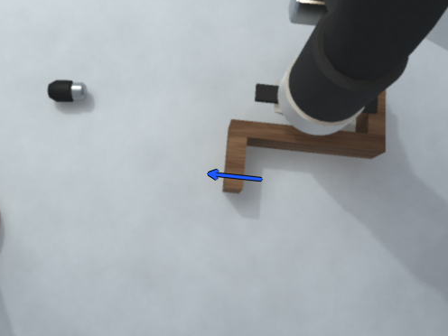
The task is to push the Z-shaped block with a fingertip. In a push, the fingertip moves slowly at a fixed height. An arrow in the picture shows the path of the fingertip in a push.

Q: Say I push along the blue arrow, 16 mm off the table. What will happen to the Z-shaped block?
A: It slides, and turns clockwise by about 10° (seen from above).
